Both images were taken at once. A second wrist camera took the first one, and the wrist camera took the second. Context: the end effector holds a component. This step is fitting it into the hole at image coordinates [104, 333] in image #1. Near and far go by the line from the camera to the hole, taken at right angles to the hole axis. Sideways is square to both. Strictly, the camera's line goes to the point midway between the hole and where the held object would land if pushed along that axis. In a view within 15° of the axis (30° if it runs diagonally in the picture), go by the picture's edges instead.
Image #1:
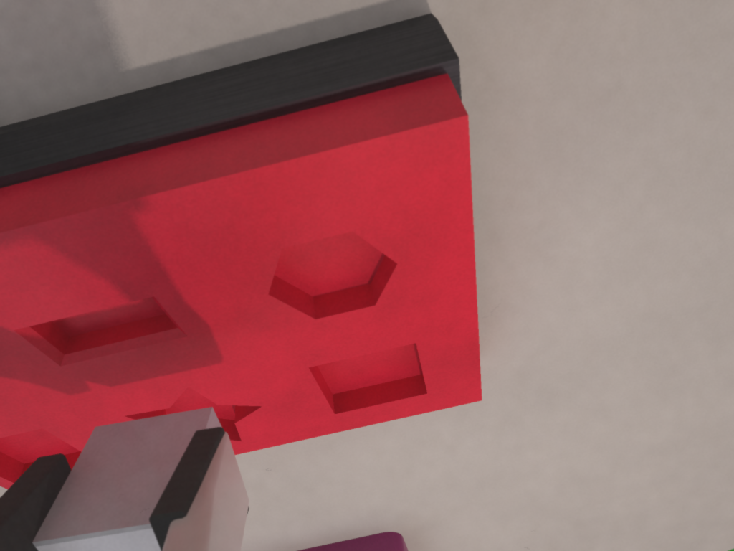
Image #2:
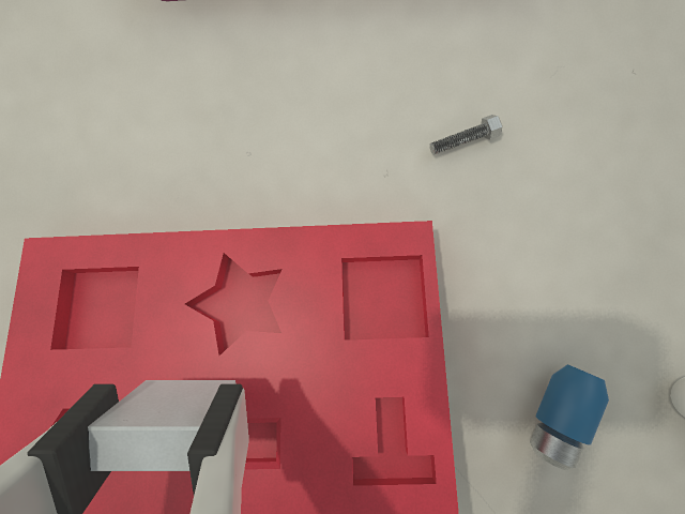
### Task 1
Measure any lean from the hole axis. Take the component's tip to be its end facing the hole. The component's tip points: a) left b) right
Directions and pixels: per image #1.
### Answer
b
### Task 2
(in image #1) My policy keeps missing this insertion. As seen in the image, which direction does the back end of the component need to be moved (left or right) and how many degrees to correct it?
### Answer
Right, 12 degrees
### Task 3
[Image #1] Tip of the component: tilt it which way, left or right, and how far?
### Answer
12° to the left
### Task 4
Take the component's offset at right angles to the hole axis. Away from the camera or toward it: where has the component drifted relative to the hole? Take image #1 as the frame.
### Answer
Away from it
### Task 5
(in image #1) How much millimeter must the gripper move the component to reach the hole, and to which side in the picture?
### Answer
18.0 mm to the left
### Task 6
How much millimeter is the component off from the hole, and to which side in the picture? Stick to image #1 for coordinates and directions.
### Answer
18.0 mm to the right
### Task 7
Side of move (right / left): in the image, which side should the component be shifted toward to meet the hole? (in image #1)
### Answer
Left
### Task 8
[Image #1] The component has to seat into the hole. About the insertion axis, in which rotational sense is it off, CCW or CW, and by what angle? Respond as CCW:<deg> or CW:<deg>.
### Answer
CW:2
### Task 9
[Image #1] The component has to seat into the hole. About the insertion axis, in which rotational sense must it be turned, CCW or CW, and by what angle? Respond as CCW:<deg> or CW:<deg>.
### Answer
CCW:2
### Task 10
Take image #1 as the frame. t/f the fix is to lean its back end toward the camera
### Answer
false
